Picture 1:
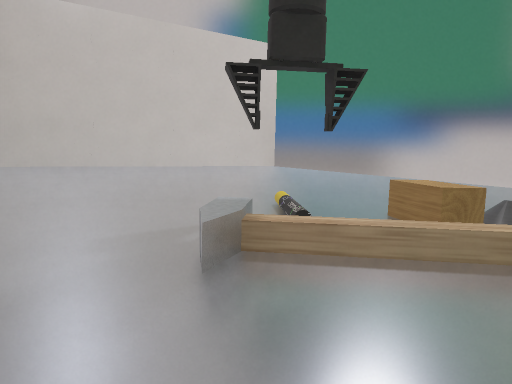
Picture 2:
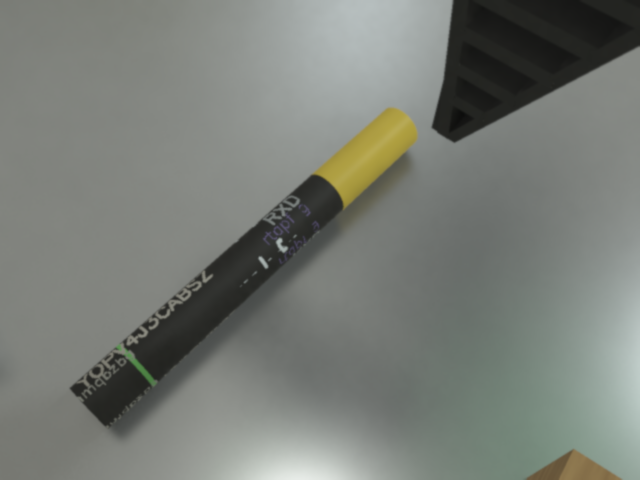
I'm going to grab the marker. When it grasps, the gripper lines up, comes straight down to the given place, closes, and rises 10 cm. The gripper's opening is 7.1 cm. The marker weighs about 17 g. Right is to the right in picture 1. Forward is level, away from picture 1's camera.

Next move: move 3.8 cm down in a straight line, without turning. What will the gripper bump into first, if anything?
Nothing
